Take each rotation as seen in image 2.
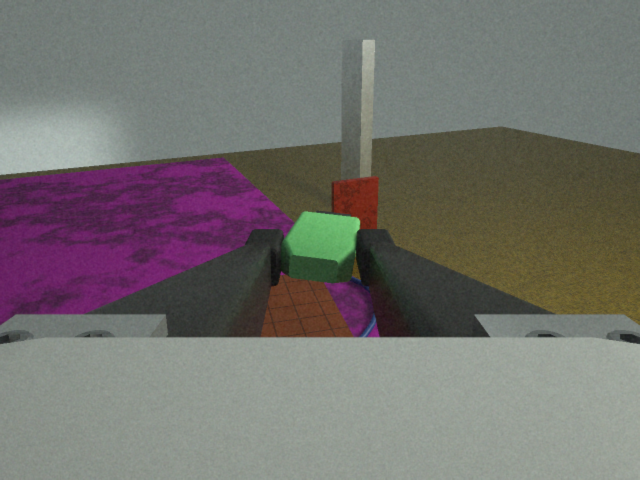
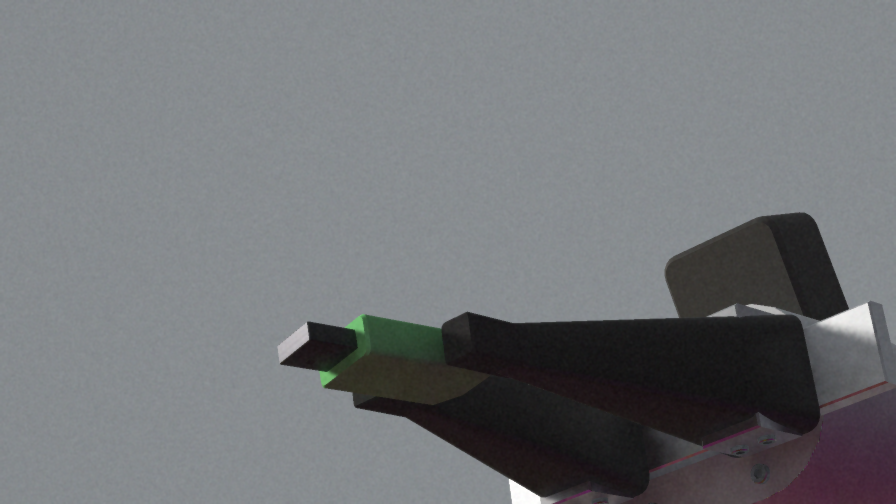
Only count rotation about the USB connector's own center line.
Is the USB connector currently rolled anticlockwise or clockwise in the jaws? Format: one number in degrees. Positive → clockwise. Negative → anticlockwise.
-5
